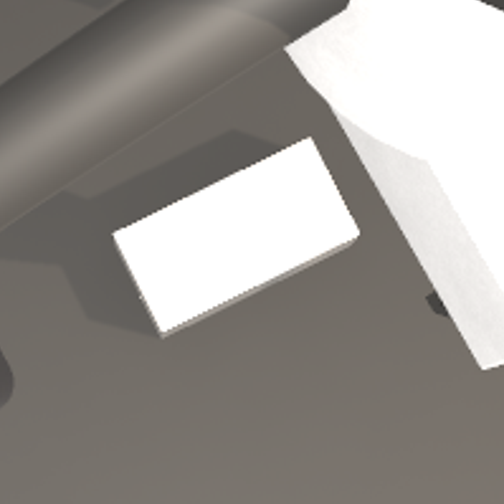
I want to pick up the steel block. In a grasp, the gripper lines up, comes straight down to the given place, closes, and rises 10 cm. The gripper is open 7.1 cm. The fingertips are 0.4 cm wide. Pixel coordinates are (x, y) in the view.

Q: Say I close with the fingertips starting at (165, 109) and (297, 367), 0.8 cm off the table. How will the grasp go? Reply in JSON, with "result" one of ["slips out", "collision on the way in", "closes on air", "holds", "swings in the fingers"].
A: {"result": "holds"}
